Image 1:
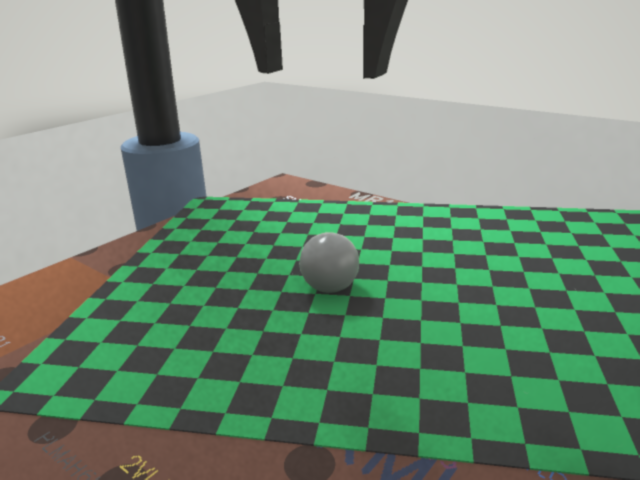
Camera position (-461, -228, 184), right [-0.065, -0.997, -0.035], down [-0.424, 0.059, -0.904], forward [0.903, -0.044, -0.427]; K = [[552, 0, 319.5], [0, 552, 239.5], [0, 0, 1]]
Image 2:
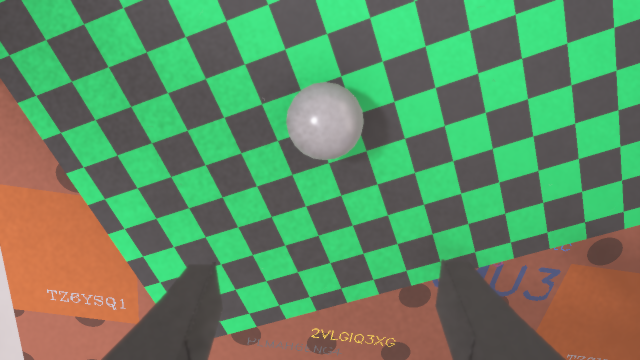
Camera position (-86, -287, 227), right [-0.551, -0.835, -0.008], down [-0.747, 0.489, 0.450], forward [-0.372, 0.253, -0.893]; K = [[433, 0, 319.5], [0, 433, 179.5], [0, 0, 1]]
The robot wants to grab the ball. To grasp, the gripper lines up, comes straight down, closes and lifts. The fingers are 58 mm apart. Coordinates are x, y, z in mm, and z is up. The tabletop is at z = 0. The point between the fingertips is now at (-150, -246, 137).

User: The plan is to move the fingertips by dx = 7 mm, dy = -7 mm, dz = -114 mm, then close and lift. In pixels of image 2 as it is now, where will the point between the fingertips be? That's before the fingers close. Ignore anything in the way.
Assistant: (330, 112)

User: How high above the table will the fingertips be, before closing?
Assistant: 23 mm

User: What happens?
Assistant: It's held firmly, and lifts cleanly.

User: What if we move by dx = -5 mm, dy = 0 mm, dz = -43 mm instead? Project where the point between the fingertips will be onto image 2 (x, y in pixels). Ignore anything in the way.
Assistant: (335, 214)

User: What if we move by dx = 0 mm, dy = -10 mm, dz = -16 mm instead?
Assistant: (356, 233)

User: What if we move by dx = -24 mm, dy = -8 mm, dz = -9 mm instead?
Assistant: (394, 307)

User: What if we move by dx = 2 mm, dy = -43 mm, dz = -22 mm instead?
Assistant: (452, 163)
